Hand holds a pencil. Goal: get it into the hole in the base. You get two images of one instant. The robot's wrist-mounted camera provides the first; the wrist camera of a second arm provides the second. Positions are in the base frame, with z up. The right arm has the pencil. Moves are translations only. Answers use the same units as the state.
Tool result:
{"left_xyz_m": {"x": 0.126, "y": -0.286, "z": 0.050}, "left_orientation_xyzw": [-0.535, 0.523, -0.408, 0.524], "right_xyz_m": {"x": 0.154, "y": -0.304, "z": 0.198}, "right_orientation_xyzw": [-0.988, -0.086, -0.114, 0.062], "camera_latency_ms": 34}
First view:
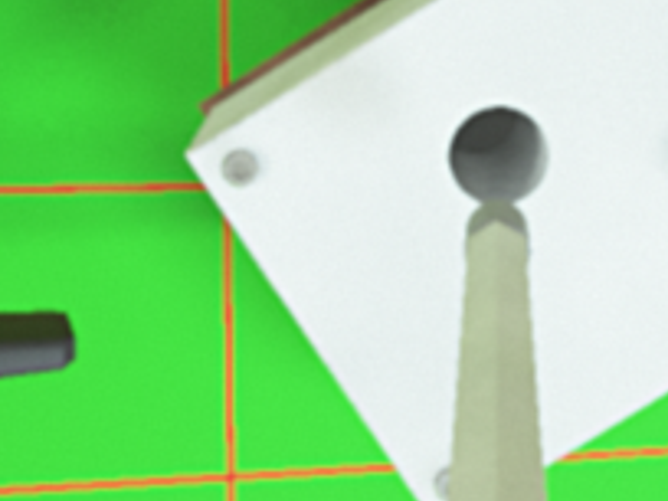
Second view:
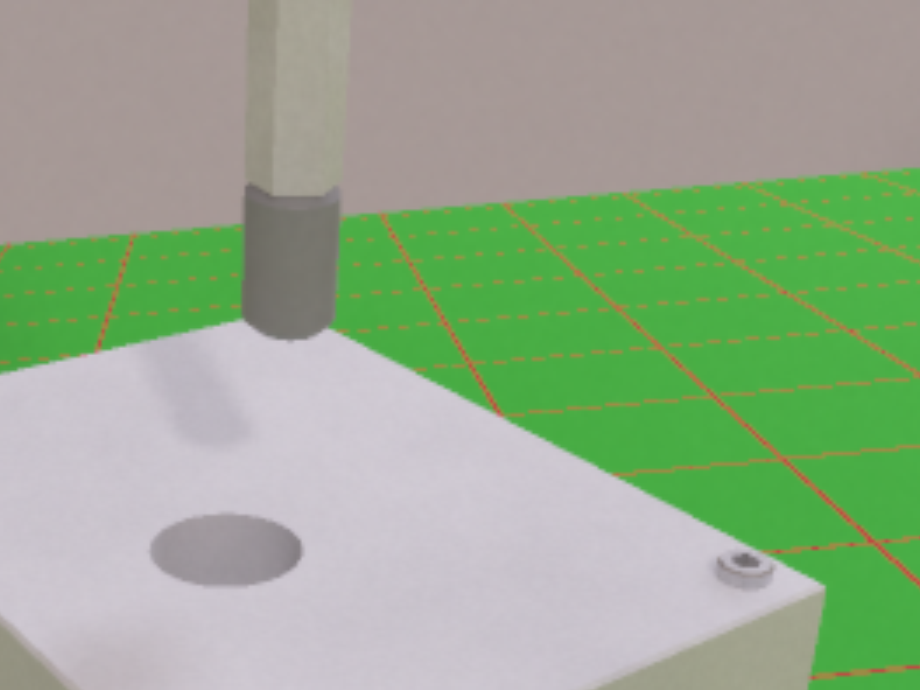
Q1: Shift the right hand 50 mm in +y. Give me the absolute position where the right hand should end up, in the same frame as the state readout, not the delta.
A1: {"x": 0.154, "y": -0.254, "z": 0.198}
